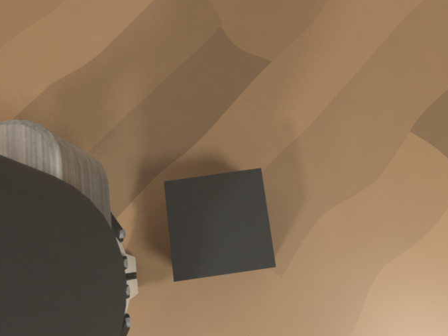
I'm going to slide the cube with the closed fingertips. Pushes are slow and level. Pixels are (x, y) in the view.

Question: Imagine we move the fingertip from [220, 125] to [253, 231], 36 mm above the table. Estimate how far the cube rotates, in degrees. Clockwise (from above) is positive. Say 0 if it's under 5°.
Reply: 48

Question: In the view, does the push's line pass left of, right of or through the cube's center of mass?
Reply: Right of it

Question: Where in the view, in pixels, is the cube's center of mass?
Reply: [222, 226]
